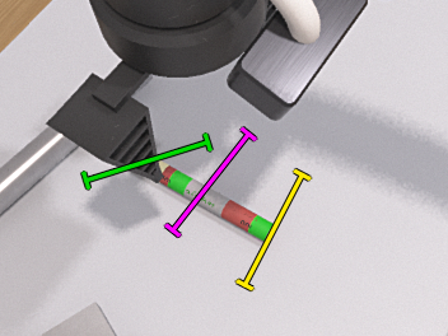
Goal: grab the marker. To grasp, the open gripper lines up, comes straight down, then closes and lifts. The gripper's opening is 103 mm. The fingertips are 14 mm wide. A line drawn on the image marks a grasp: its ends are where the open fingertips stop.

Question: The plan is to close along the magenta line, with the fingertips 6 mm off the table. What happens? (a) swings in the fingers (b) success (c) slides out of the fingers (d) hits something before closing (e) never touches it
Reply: b
